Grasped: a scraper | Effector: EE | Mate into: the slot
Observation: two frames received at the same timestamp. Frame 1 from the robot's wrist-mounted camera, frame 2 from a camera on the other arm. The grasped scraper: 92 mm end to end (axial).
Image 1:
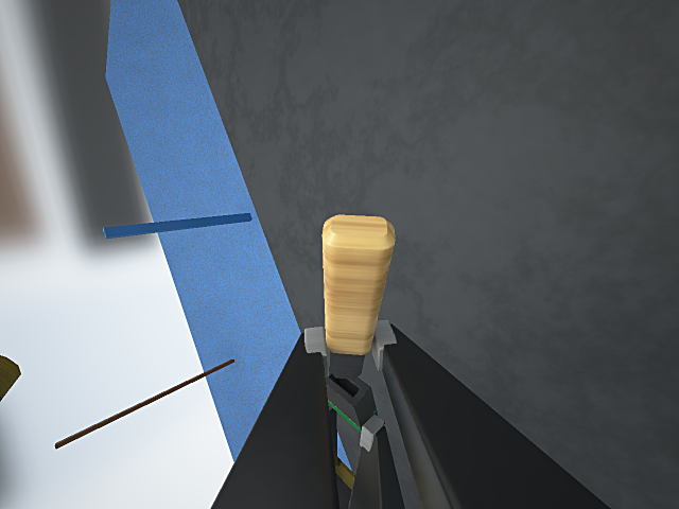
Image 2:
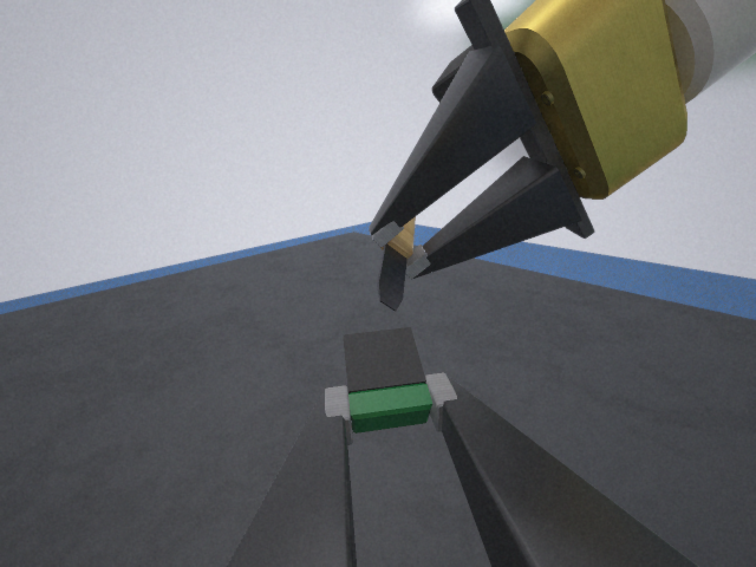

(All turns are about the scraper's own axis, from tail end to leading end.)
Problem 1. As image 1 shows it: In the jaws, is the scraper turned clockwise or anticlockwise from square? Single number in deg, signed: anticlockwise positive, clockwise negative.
-11
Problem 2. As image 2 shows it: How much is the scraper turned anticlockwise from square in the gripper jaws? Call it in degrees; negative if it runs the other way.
11
